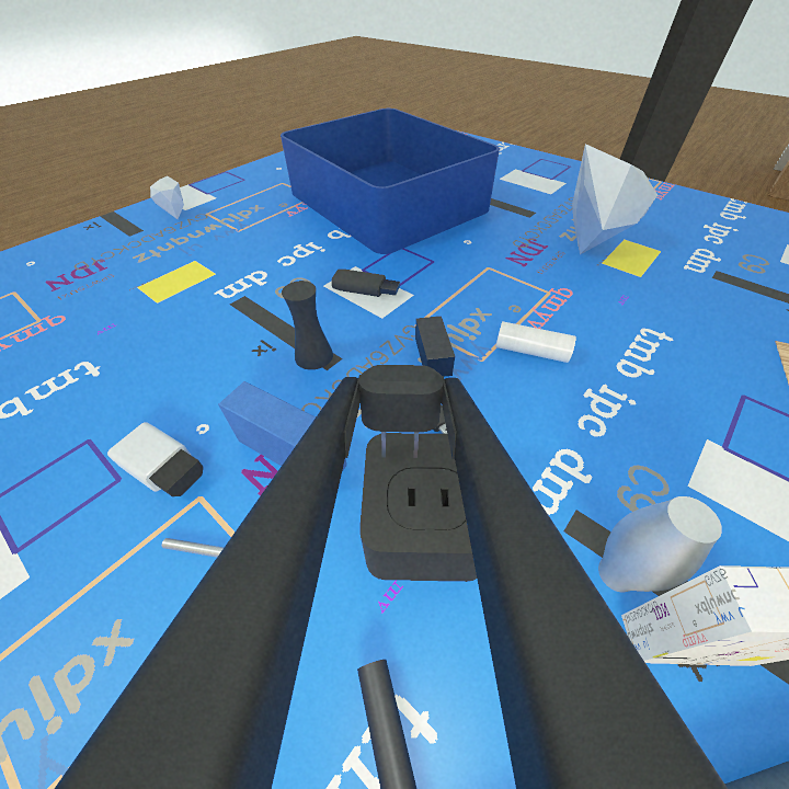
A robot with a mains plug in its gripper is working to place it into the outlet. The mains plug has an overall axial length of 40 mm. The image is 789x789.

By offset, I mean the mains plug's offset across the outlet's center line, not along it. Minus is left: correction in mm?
12 mm

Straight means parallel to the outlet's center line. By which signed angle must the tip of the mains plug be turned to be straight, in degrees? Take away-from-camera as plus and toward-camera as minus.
+11°

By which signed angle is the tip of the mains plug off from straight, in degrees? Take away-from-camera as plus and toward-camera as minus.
-11°

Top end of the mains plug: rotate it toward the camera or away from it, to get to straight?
Toward

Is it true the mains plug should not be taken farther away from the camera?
Yes

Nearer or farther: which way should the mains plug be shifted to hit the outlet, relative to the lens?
Nearer

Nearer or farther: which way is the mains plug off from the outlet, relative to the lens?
Farther
